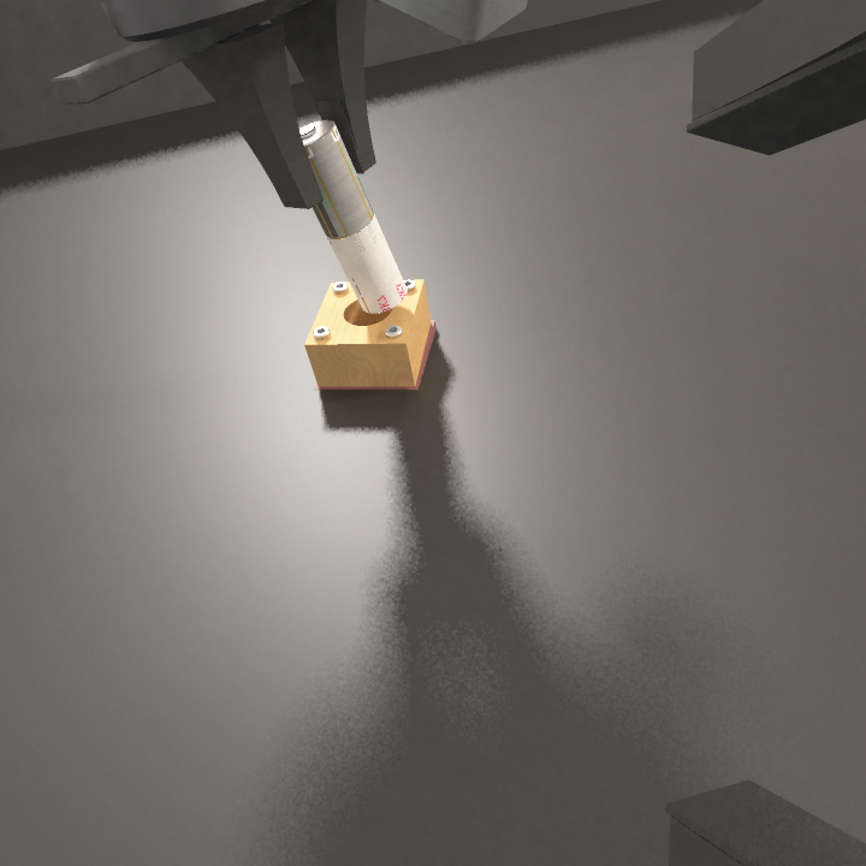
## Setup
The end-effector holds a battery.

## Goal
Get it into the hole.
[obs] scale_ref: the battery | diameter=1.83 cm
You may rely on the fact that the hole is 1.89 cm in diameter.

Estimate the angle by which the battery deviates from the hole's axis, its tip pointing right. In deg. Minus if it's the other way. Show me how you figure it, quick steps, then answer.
Tip at [384, 298]
50 mm back along its center line: [327, 177]
If it were straight, that would be at [356, 170]
The difference has a component of 29.7 px left
At about 3.06 px/mm, that's 29.7 / 3.06 = 9.7 mm
Its rear end leans asin(9.7 / 50) = 11° that way, so its tip points right
Final answer: 11

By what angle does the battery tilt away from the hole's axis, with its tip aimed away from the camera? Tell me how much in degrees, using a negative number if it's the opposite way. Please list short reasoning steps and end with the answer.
If it were straight, the battery would be seen about 57° from end-on
It's seen about 60° from end-on
Its rear end leans 60 - 57 = 3° away from the camera, so its tip points toward the camera
Final answer: -3

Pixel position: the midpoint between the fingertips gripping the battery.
[332, 186]

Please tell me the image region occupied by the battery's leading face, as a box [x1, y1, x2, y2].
[362, 283, 407, 314]

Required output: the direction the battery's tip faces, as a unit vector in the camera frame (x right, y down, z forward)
[0.33, 0.67, 0.67]

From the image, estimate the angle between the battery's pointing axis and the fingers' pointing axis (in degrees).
7°

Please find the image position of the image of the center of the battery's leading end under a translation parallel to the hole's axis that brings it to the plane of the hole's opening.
[386, 308]

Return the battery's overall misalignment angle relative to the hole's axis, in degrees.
11°
